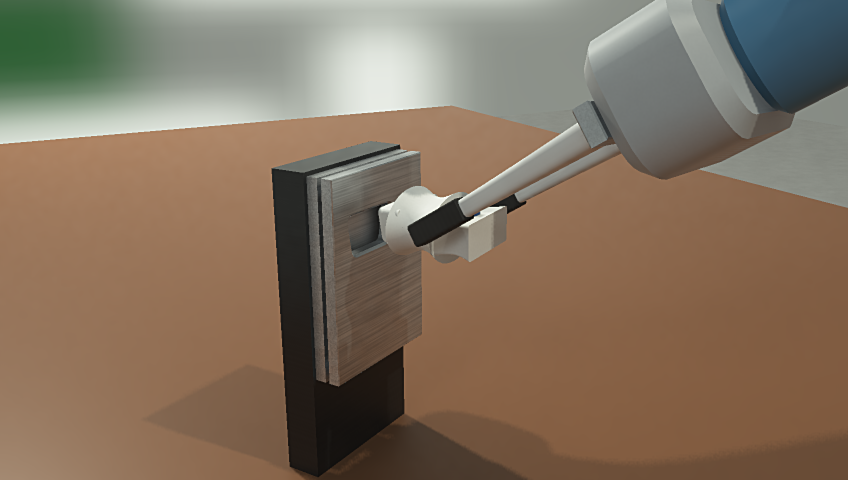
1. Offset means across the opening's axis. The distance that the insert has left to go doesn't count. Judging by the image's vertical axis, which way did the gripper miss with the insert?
Up
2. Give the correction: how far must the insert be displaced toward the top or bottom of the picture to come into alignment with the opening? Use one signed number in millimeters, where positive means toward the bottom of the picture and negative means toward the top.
+6.2 mm
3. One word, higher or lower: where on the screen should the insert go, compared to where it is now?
lower
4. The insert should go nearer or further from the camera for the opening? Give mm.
Further, 1.8 mm.
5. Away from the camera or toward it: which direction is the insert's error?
Toward the camera.
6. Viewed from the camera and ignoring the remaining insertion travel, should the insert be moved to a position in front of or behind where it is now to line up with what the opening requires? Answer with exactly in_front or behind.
behind
